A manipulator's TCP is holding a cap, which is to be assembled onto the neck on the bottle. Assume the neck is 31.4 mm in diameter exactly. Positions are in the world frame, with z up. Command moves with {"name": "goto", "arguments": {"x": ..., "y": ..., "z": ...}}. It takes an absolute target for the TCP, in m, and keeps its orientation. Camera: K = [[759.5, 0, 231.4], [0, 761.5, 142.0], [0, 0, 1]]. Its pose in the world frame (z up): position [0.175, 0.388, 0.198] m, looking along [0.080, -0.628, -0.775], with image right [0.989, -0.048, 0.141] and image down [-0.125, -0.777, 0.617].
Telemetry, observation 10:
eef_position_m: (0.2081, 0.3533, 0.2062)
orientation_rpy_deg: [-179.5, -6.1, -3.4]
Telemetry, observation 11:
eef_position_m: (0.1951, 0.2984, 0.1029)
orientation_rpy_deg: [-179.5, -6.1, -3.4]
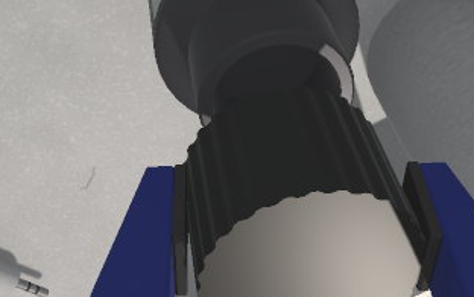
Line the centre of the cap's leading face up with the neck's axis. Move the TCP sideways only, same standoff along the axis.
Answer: {"name": "goto", "arguments": {"x": 0.1975, "y": 0.3018, "z": 0.1029}}
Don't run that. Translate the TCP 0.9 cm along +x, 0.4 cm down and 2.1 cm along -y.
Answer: {"name": "goto", "arguments": {"x": 0.2041, "y": 0.2774, "z": 0.0989}}
